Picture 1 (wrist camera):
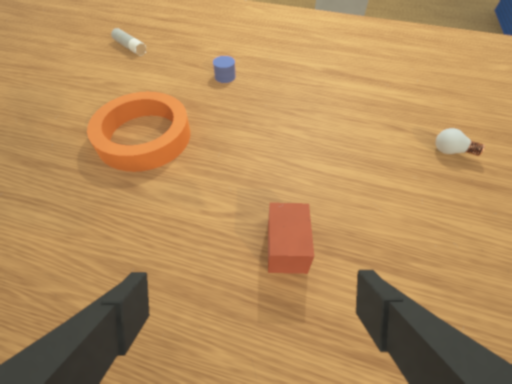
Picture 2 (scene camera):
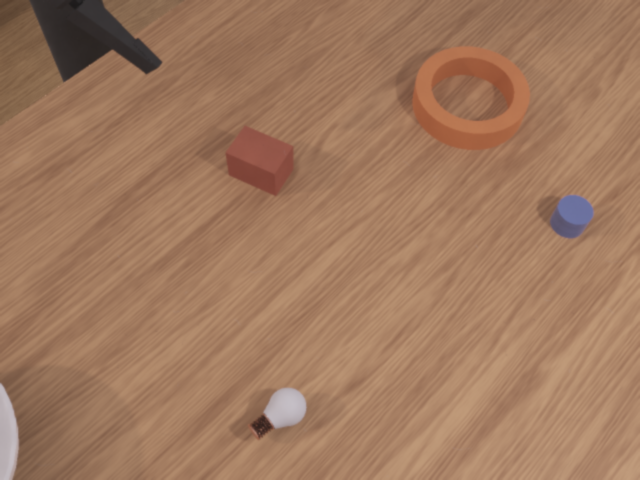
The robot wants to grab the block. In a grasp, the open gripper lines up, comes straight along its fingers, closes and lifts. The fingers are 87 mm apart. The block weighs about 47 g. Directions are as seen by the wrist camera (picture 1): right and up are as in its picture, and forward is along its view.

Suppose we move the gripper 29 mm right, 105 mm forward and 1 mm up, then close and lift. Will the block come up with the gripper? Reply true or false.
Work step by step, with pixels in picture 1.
Open fingertips: (235, 247) and (348, 246)
Their height above the table: 28 mm
Way in: clear.
The fingers overlap it by 11 mm from their tips.
Width at the pads: 32 mm
Once gripped, the pads press on it head-on.
Weight: about 47 g
Center of mass: (288, 238)
The pads can hold that.
Answer: true
